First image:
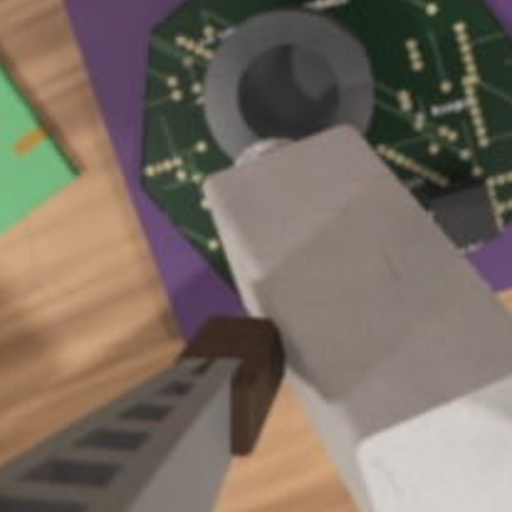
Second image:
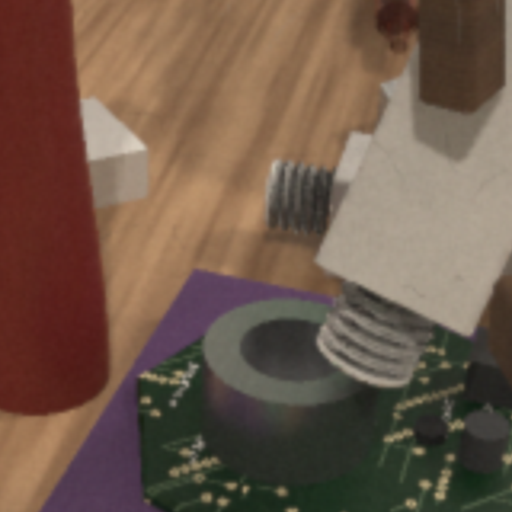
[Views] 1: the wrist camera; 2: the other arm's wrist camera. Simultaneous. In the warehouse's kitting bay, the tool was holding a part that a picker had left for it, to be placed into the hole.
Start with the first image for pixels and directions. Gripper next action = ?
Swing the part's tail end 18 deg left and 11 deg toward the top of the picture, pivoting on its leading end. Move the part 3 mm right and 13 mm toward the top of the picture. Then guide it straight in.
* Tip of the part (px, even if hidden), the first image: [272, 180]
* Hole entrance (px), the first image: [288, 95]
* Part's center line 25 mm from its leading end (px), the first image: [317, 246]
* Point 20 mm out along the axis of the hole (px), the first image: [282, 115]
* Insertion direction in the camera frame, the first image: [-0.10, -0.34, 0.93]
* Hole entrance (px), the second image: [293, 349]
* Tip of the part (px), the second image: [362, 360]
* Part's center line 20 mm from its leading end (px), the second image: [417, 246]
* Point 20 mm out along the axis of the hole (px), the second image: [302, 240]
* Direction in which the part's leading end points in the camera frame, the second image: [-0.36, 0.86, 0.35]
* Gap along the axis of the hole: 5 mm
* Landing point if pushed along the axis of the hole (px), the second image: [359, 387]
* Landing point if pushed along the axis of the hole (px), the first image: [274, 174]

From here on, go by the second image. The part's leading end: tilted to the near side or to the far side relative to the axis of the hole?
Near side

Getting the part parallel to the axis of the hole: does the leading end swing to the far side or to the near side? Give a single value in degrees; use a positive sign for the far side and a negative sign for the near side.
+12
